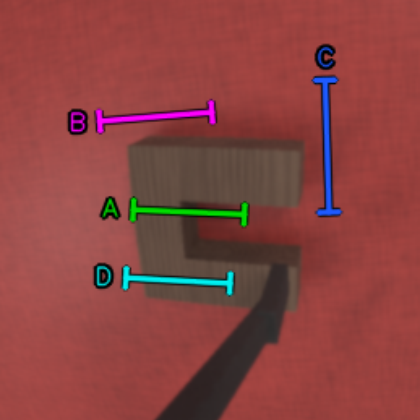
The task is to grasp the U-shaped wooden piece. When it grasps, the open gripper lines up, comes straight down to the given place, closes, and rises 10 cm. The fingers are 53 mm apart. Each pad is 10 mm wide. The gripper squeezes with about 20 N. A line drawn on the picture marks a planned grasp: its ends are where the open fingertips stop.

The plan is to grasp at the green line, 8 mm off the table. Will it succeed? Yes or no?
Yes
